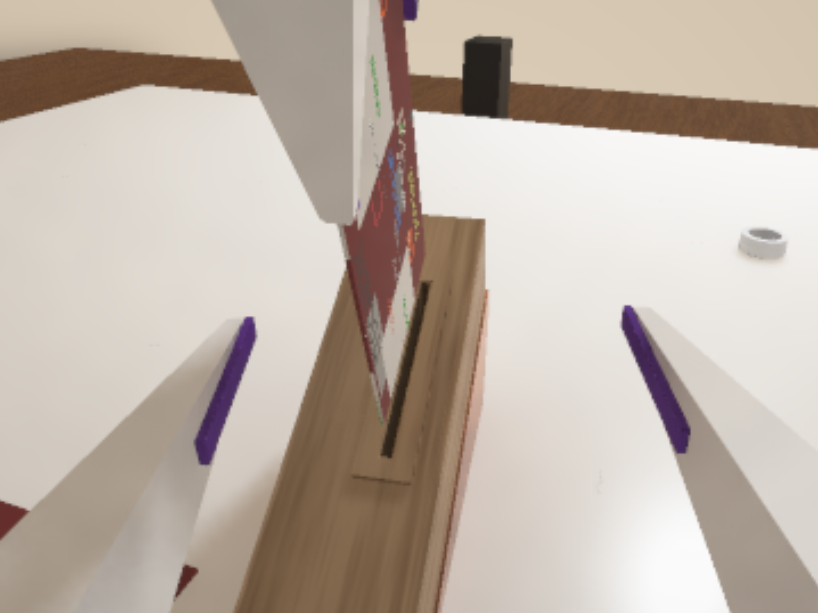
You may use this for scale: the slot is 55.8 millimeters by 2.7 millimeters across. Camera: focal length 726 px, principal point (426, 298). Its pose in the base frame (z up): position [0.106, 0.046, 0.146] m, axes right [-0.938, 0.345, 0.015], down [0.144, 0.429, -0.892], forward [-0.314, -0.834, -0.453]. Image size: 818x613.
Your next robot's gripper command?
It's lined up and straight, so slide it straight in.

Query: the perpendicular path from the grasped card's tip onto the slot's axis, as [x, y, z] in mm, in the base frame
[0.6, 0.4, -0.3]

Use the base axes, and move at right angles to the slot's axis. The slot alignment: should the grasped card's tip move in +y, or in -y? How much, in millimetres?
0 mm

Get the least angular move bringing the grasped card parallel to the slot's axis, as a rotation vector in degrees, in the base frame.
[0, 0, 0]

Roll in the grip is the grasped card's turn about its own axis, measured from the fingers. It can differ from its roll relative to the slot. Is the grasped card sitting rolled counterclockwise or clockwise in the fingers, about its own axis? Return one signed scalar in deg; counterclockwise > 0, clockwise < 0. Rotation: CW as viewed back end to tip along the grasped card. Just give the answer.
-1.2

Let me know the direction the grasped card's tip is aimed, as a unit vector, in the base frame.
[-0.21, -0.35, -0.91]
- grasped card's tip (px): (405, 331)
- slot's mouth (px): (407, 361)
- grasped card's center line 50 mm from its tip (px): (384, 180)
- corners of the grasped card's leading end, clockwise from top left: (421, 257), (424, 257), (386, 420), (382, 419)
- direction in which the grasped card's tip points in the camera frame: [0.06, 0.64, 0.77]
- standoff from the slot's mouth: 12 mm
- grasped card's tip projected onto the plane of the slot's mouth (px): (409, 358)
